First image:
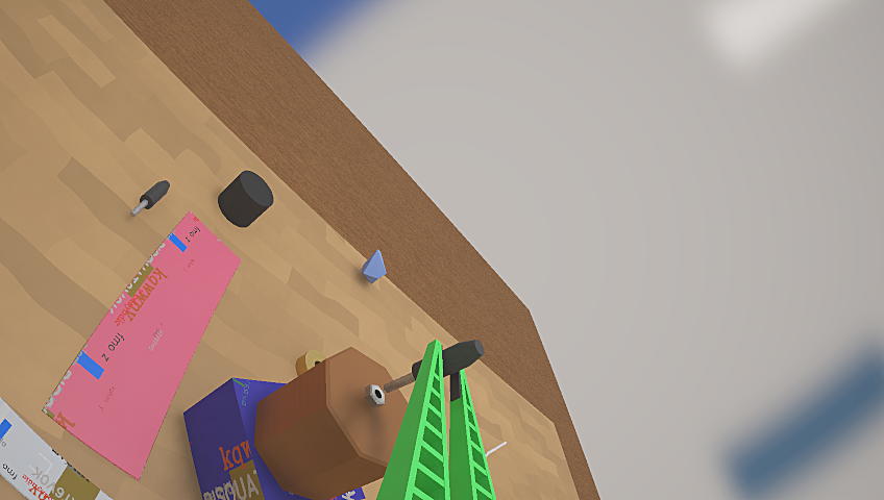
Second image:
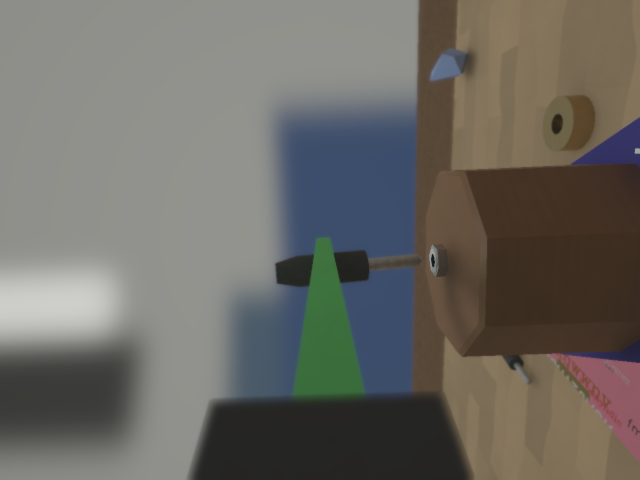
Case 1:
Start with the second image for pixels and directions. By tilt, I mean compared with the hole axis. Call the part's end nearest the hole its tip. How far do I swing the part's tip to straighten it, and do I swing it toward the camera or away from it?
7.3°, toward the camera

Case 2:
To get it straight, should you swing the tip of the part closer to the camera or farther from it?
closer

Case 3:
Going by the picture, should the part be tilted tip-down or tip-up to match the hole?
tip-down

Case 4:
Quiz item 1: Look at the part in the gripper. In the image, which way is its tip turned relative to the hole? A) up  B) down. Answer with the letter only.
A

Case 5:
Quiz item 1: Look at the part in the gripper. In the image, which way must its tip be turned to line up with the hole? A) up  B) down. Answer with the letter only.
B
